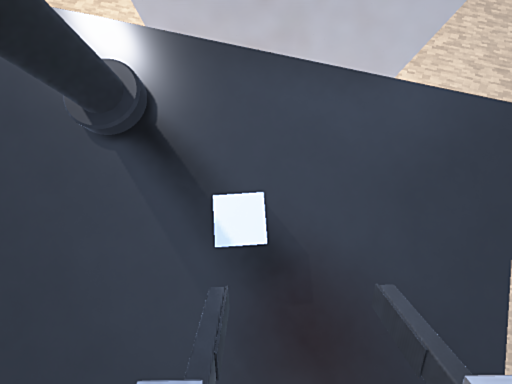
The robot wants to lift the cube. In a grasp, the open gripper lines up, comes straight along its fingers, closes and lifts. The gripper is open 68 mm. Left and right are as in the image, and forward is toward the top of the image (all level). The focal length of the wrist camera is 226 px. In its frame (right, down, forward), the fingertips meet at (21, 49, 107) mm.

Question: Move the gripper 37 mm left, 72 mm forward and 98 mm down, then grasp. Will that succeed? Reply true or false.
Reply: false

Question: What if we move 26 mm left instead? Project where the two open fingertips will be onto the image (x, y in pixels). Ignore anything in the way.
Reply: (173, 297) and (317, 295)

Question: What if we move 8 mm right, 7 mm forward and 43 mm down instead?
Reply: (249, 265) and (351, 263)

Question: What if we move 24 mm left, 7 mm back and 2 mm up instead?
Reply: (175, 314) and (323, 312)

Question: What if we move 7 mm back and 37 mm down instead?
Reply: (235, 290) and (343, 289)

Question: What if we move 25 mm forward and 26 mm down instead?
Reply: (234, 238) and (347, 237)

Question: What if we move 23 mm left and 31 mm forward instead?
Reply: (183, 230) and (321, 228)

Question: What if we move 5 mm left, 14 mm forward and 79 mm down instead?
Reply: (234, 249) and (317, 247)

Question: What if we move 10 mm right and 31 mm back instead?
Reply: (250, 368) and (400, 366)
